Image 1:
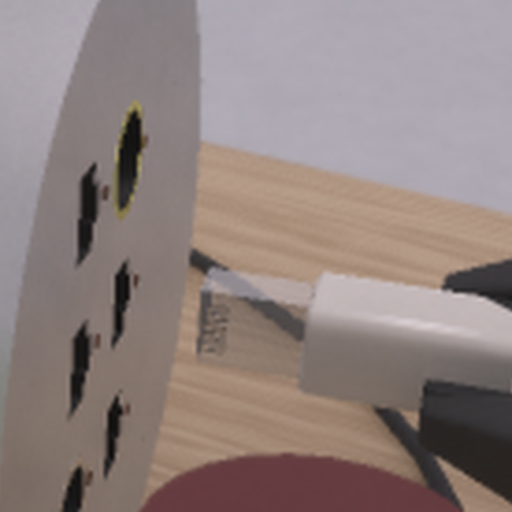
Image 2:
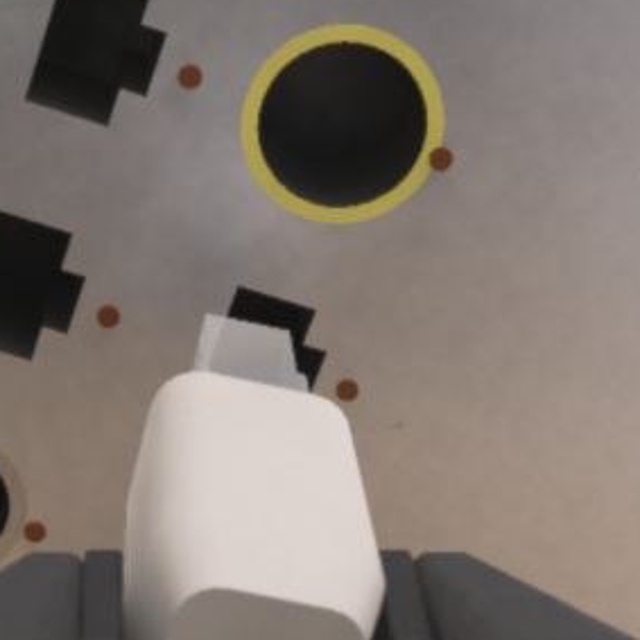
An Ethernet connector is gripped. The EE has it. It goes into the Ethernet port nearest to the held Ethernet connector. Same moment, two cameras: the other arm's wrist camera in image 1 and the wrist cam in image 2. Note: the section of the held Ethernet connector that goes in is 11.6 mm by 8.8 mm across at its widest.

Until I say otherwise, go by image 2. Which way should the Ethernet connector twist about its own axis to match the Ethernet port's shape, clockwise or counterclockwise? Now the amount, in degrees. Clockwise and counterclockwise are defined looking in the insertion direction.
5° clockwise
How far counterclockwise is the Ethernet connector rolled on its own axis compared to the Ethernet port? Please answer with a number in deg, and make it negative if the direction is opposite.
5
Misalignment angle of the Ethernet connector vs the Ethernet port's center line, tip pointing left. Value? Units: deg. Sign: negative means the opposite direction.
0
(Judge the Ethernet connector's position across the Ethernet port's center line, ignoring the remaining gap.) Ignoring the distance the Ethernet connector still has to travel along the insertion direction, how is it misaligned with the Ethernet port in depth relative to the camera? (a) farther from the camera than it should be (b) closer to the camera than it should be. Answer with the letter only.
b
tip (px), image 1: (203, 315)
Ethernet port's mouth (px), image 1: (119, 303)
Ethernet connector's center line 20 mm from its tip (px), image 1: (345, 337)
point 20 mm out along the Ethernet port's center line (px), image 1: (257, 325)
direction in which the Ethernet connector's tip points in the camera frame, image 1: [-0.97, -0.16, 0.16]
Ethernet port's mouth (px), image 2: (253, 360)
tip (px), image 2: (229, 388)
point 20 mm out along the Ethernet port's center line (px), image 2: (265, 459)
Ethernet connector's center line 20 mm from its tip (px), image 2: (239, 501)
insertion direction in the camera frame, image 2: [0.00, -0.41, 0.91]
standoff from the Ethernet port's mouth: 13 mm
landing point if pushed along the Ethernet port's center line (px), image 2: (224, 330)
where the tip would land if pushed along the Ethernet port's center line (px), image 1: (114, 300)
